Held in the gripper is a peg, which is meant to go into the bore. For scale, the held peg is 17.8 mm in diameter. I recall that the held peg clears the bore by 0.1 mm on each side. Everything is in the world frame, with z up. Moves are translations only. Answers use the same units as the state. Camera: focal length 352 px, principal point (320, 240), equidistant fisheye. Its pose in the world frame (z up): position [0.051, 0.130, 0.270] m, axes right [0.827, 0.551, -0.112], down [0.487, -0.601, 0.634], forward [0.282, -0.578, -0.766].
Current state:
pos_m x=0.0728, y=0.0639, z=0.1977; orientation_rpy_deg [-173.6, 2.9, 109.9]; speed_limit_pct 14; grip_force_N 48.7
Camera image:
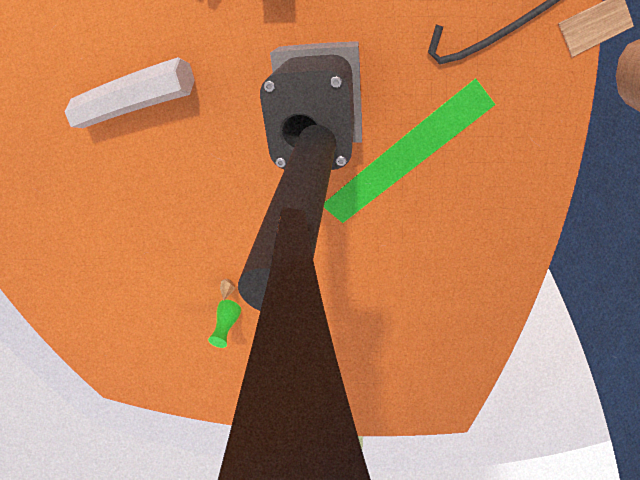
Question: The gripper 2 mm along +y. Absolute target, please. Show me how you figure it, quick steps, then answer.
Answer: Now at x=0.0728, y=0.0639, z=0.1977
Move by x=0.0000, y=0.0020, z=0.0000
x: 0.0728 + 0.0000 = 0.0728
y: 0.0639 + 0.0020 = 0.0659
z: 0.1977 + 0.0000 = 0.1977
Answer: x=0.0728, y=0.0659, z=0.1977
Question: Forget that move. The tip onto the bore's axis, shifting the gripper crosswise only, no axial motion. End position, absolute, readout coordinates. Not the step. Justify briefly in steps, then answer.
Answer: Now at x=0.0728, y=0.0639, z=0.1977
Move by x=-0.0087, y=-0.0024, z=0.0000
x: 0.0728 - 0.0087 = 0.0641
y: 0.0639 - 0.0024 = 0.0615
z: 0.1977 + 0.0000 = 0.1977
Answer: x=0.0641, y=0.0615, z=0.1977
